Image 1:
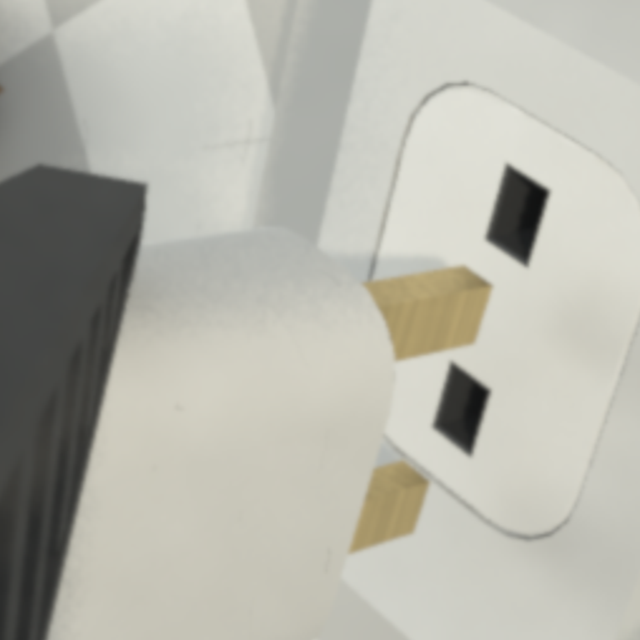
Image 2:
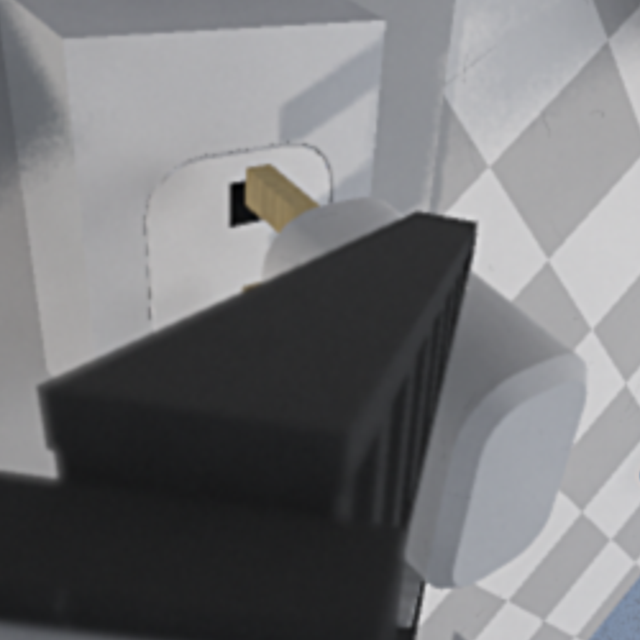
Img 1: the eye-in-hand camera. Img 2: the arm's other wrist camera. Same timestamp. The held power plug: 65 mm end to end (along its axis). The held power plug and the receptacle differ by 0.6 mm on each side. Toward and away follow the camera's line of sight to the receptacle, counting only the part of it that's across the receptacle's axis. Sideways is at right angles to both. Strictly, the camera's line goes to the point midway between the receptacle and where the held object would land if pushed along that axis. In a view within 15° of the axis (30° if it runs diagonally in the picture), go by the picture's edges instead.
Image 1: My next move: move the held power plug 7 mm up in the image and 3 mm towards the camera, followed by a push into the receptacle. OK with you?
No. Swing the held power plug's back end 2.0 degrees down in the image, pivoting on its tip. Then make that move, and push it straight in.

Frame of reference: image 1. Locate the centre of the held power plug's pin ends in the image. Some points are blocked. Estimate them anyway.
(441, 402)

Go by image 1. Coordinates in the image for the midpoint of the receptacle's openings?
(488, 315)

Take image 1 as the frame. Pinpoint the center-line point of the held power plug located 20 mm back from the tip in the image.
(284, 442)

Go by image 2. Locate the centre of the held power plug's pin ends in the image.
(253, 241)

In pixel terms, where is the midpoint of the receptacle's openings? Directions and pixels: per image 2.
(245, 259)

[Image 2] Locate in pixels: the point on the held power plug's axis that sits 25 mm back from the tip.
(343, 324)

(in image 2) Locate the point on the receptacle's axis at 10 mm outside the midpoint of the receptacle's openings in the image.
(277, 288)

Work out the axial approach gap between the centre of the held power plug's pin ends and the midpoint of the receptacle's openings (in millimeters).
6

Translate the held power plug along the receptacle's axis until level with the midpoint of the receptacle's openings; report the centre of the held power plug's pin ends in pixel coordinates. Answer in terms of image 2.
(233, 225)

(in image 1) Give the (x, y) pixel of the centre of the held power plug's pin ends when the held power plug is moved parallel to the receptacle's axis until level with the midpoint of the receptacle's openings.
(484, 389)

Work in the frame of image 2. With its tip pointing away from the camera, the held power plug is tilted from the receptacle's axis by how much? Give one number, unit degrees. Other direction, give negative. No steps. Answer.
-2.1

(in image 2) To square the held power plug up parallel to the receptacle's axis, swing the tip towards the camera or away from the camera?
Away
